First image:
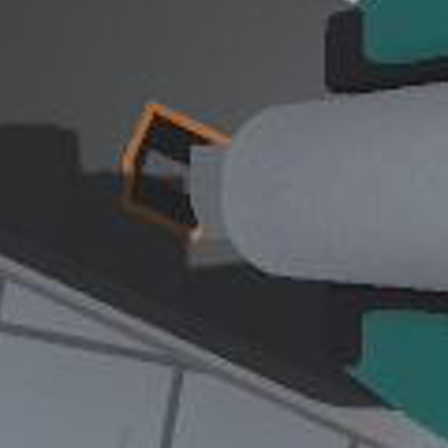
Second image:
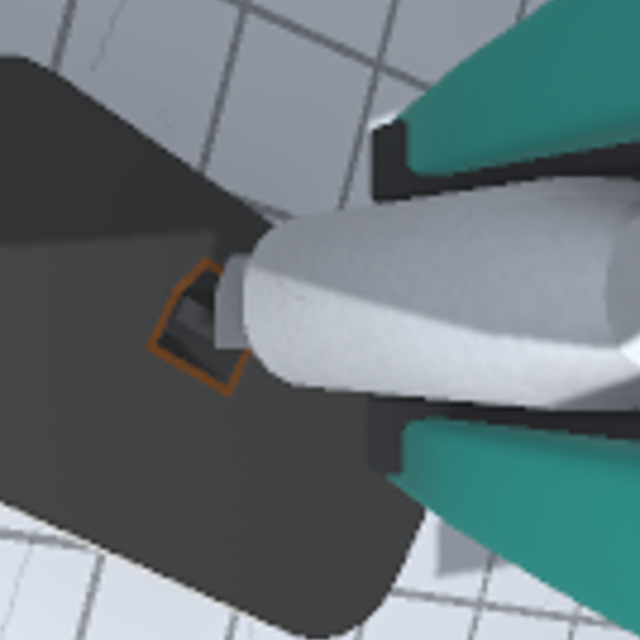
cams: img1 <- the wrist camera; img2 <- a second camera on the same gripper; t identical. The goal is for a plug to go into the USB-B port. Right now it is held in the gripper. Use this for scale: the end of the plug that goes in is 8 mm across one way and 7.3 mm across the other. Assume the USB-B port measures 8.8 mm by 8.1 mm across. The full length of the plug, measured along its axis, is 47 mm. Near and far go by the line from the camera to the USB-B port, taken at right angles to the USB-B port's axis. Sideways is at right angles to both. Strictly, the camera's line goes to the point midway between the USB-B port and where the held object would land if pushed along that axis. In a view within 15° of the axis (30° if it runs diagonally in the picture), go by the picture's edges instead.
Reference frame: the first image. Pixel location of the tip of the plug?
(233, 193)
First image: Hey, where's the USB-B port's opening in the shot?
(180, 174)
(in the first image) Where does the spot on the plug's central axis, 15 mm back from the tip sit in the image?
(331, 190)
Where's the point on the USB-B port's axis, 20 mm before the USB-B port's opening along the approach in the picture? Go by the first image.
(246, 132)
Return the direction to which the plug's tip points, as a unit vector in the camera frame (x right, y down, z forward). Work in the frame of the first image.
[-0.37, -0.01, 0.93]
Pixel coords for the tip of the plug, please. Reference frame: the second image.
(258, 303)
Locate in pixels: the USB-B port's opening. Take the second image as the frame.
(211, 324)
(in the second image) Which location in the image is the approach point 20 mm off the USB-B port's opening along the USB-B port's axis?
(363, 359)
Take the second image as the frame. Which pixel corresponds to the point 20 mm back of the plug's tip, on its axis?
(390, 299)
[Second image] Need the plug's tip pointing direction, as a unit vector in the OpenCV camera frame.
[-0.37, -0.01, 0.93]
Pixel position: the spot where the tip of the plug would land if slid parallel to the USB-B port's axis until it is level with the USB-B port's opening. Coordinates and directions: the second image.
(194, 290)
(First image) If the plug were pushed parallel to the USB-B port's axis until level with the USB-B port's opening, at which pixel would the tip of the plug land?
(204, 207)
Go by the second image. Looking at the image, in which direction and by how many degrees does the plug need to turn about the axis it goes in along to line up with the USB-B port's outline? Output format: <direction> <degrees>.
clockwise 25.6
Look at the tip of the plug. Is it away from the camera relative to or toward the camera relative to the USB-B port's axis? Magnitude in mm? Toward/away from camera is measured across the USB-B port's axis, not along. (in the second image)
2.5 mm toward
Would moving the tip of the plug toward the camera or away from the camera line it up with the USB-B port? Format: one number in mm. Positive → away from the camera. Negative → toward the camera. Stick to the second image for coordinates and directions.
2.5
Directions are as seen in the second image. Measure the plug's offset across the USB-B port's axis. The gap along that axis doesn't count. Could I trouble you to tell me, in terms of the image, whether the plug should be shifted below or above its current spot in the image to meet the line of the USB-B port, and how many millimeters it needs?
Below, 2.6 mm
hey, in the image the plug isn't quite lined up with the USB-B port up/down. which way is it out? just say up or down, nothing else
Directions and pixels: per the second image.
up
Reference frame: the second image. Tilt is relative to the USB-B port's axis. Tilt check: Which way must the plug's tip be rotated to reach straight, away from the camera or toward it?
The tip must be rotated 12.1° toward the camera.
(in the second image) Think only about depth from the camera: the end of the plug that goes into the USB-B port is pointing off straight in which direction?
Away from the camera
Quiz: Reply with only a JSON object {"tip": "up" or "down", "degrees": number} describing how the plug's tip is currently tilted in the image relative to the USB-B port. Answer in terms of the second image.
{"tip": "down", "degrees": 5.3}
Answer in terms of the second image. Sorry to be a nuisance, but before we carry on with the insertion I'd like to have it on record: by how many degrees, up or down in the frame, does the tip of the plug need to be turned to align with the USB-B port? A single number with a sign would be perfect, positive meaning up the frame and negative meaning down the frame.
+5.3°
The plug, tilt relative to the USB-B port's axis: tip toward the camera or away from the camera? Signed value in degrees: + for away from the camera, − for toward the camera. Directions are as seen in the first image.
-6.2
